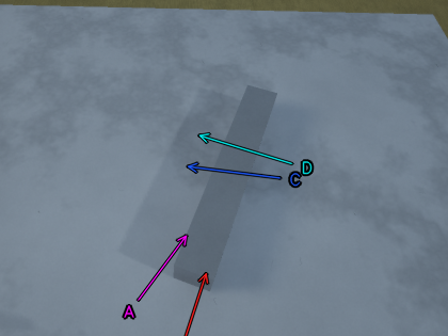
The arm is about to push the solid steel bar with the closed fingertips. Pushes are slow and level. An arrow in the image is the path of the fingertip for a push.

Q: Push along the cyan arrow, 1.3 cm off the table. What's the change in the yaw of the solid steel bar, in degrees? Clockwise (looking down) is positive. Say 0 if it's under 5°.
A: -33
